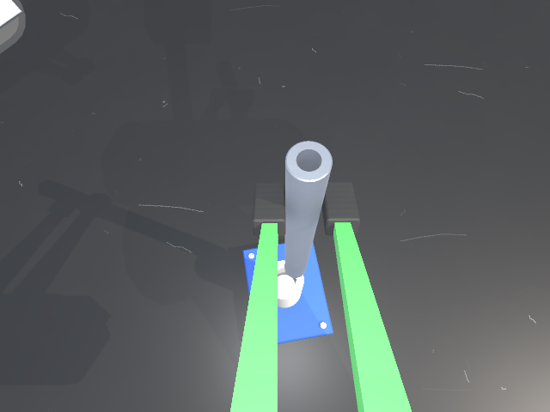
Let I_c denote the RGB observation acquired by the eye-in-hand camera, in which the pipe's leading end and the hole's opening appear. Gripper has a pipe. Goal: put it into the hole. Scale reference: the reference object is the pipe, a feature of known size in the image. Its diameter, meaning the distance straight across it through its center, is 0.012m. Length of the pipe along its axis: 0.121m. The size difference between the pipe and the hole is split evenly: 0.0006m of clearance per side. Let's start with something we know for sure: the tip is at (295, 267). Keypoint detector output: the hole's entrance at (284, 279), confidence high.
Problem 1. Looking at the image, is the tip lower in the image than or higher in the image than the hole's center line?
higher
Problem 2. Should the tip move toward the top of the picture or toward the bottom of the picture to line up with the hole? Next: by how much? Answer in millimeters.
down, 7 mm
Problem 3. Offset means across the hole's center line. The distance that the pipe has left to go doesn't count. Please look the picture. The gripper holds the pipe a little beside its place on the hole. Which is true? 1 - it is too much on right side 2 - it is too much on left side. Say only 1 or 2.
1
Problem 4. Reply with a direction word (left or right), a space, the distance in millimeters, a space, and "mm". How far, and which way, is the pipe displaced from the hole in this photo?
right 6 mm
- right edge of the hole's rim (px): (296, 279)
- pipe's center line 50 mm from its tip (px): (298, 241)
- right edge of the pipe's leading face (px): (305, 267)
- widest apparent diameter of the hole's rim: 24 px
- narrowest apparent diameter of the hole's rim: 23 px
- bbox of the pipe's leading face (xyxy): [284, 257, 305, 278]
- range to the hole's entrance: 20.6 cm
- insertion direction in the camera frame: [0.02, 0.38, 0.92]
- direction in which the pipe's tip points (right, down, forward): [0.02, 0.38, 0.92]
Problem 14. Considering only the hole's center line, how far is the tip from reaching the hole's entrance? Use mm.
Unclear when looking along the axis: roughly 0 to 6 mm. A side view would help.
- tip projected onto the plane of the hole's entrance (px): (295, 267)
